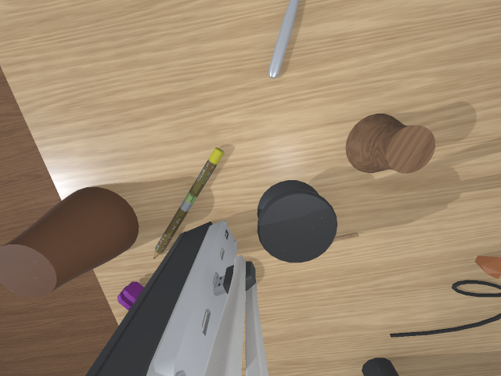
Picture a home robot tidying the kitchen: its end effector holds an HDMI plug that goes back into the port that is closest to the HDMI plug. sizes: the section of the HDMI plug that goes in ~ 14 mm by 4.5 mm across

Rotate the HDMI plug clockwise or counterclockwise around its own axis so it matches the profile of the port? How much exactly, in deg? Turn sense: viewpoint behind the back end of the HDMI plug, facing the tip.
1° counterclockwise
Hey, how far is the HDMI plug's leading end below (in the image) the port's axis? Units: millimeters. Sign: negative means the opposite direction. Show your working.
Tip at (216, 286), port at (215, 279)
Gap along the axis ≈ 0.2 mm
Pushed straight in, it lands at (215, 286)
Its miss has a component of 5.9 px down in the image
Scale that way ≈ 1.57 px/mm
Offset = 5.9 / 1.57 = 3.8 mm
Answer: 3.8
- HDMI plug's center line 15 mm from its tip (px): (236, 278)
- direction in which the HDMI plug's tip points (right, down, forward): [-0.91, 0.40, 0.13]
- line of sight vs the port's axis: 66°
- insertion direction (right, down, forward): [-0.91, 0.40, 0.13]
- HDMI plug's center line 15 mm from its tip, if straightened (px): (236, 278)
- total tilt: 0°
